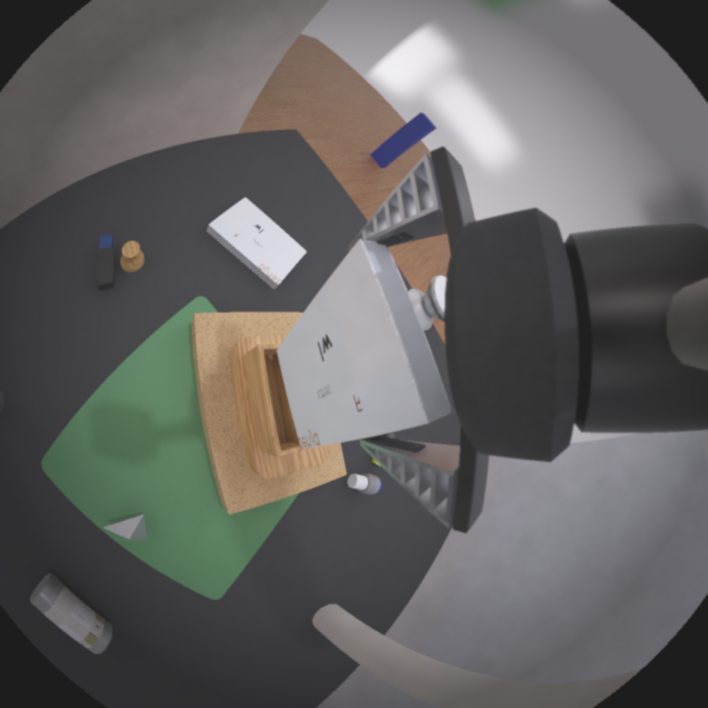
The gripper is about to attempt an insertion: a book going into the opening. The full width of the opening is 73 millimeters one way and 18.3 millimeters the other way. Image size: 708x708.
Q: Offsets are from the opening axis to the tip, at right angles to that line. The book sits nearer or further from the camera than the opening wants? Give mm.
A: Further, 2.7 mm.
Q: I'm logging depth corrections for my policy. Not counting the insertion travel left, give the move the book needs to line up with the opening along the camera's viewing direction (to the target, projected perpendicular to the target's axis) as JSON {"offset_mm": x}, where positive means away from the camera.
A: {"offset_mm": -2.7}
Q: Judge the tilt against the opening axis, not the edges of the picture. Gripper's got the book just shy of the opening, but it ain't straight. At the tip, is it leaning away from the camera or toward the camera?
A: Away
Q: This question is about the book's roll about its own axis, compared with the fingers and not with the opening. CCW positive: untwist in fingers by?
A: -2°
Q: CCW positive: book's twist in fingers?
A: +2°
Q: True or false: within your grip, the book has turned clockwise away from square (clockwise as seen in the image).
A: False
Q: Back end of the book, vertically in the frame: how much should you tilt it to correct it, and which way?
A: 10°, down
